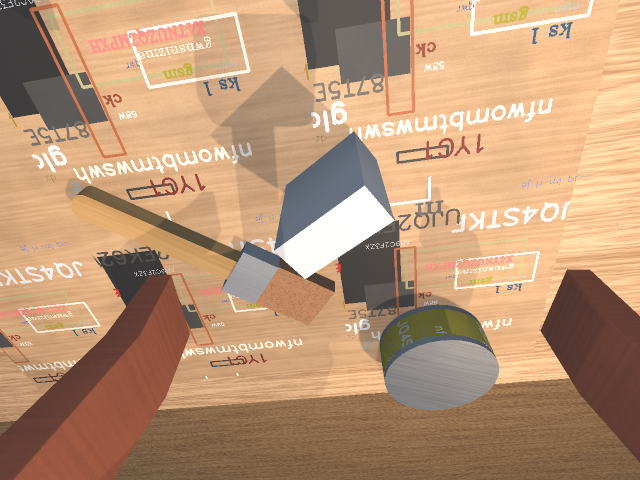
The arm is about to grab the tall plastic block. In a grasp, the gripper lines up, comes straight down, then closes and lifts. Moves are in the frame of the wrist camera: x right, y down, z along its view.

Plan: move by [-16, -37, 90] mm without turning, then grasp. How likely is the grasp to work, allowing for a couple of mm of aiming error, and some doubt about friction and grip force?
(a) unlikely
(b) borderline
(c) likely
c

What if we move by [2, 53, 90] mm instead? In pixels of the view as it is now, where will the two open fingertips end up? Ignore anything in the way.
[248, 377] and [450, 375]

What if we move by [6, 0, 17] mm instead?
[217, 297] and [538, 293]

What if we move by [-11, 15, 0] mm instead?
[143, 358] and [513, 354]

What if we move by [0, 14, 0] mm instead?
[181, 356] and [552, 352]

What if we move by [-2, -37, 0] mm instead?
[173, 178] and [544, 171]

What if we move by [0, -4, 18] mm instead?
[201, 286] and [519, 282]
